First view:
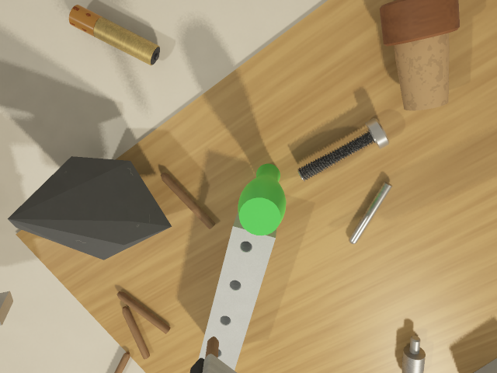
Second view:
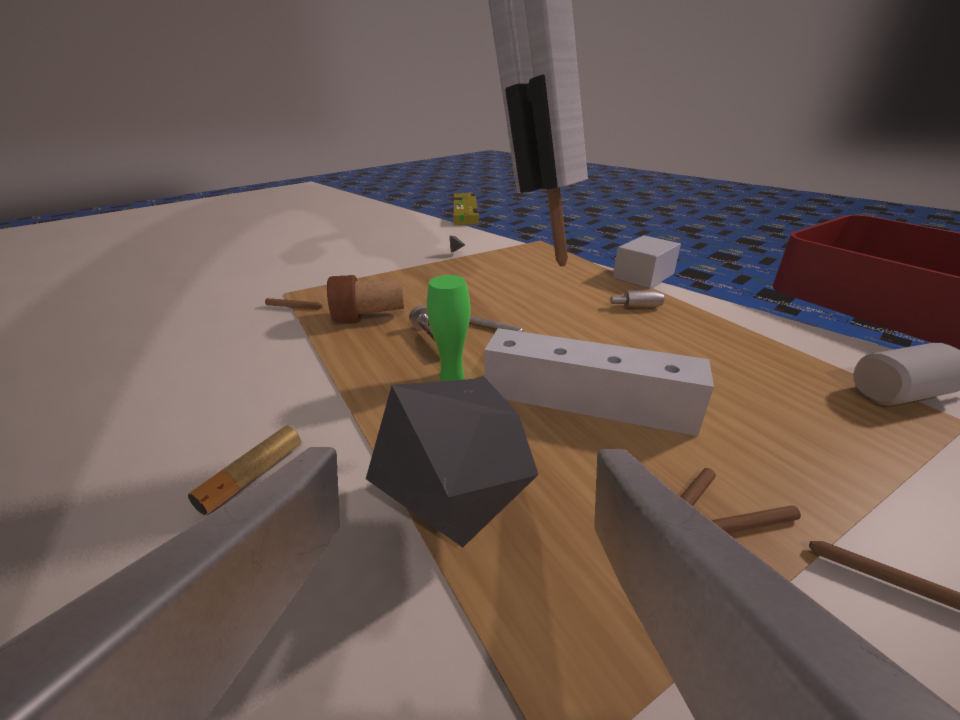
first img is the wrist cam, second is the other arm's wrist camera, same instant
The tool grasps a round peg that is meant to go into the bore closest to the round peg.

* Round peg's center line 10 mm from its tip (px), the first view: (212, 352)
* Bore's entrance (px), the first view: (235, 285)
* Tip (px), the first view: (213, 339)
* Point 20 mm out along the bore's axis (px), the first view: (229, 309)
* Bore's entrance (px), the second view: (559, 351)
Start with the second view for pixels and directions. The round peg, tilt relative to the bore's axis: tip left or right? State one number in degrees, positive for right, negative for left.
+12
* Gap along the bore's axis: 43.2 mm
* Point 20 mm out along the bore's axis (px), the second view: (563, 313)
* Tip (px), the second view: (562, 265)
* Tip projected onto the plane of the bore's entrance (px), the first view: (229, 280)
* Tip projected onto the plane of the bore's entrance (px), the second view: (554, 354)
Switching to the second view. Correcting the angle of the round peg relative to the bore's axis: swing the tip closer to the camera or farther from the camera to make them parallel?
Farther
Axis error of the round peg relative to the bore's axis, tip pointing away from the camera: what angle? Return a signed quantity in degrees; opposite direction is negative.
-7
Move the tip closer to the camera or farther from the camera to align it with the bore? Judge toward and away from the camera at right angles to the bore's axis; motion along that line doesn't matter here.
Farther
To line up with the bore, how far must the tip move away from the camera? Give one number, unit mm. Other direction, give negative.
+3.2
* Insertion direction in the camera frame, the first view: [0.11, -0.35, 0.93]
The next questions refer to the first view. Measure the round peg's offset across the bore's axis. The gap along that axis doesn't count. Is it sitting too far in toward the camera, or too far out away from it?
Too far in toward the camera
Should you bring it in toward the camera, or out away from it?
Out away from it
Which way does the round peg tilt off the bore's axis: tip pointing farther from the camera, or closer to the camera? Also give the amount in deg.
Farther, 13°
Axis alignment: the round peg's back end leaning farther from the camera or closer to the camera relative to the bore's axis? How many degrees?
Closer, 13°
